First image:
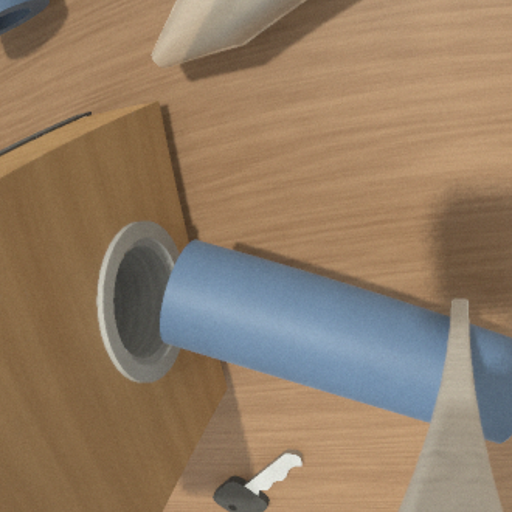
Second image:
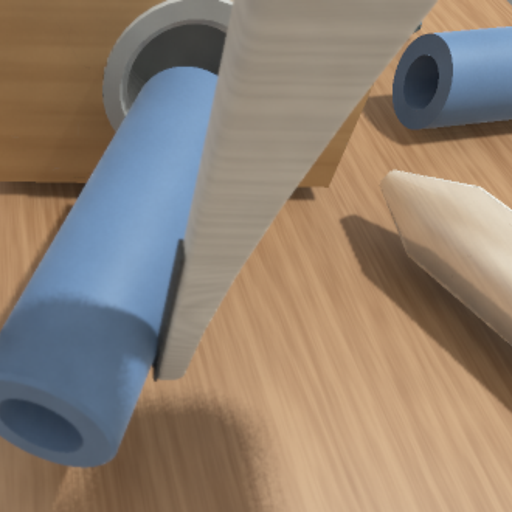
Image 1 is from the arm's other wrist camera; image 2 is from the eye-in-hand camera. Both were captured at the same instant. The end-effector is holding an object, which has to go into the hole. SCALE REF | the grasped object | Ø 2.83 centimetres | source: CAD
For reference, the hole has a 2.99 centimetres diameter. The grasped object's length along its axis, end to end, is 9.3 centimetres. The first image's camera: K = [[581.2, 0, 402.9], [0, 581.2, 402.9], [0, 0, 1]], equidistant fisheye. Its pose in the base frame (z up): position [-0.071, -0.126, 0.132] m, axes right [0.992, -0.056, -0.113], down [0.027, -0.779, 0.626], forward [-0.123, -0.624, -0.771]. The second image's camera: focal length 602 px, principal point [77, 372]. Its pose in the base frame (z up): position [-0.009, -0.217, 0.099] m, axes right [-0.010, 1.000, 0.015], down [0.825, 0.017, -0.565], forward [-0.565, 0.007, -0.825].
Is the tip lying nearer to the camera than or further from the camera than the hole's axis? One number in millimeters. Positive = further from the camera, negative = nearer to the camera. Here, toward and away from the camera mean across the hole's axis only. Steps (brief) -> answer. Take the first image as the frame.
The first image: tip at [181, 291], hole at [150, 301]
The second image: tip at [187, 121], hole at [186, 88]
Let g be the gap along the axis, d the offset away from the first image's camera, and s the offset downward in the first image
s ≈ -2.2 mm
In the first image it looks 8.6 mm out along the axis: 0.85 g + 0.53 d = 8.6
In the second image it looks -1.0 mm across the axis (right is positive): -0.72 d - 0.7 s = -1.0
Solving: g = 7.9 mm, d = 3.5 mm
=> 3.5

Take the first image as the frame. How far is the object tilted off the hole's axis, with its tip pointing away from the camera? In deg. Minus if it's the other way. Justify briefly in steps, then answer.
If it were straight, the object would be seen about 61° from end-on
It's seen about 74° from end-on
Its back end leans 74 - 61 = 13° further from the camera, so its tip points nearer to the camera
=> -13

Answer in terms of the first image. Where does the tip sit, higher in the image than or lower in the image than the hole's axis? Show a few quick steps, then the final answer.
Tip at [181, 291], hole at [150, 301]
Gap along the axis ≈ 8.0 mm
Pushed straight in, it lands at [156, 293]
Its miss has a component of 8.1 px toward the top of the picture
Scale that way ≈ 3.75 px/mm
Offset = 8.1 / 3.75 = 2.2 mm
=> higher

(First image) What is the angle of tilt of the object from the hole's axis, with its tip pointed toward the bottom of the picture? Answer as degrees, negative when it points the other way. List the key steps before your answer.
Tip at [181, 291]
50 mm back along its center line: [362, 345]
If it were straight, that would be at [367, 286]
The difference has a component of 60.8 px toward the bottom of the picture
At about 4.0 px/mm, that's 60.8 / 4.0 = 15.2 mm
Its back end leans asin(15.2 / 50) = 18° that way, so its tip points toward the top of the picture
=> -18

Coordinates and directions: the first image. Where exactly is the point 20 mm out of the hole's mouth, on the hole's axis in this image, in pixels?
[216, 298]

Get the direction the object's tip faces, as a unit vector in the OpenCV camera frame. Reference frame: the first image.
[-0.95, -0.29, -0.13]

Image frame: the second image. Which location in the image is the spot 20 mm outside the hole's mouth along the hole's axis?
[194, 136]

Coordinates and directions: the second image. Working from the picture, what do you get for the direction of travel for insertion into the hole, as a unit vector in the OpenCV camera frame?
[0.01, -0.83, 0.56]

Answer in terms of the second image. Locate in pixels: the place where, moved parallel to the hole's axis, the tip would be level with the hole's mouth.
[185, 103]
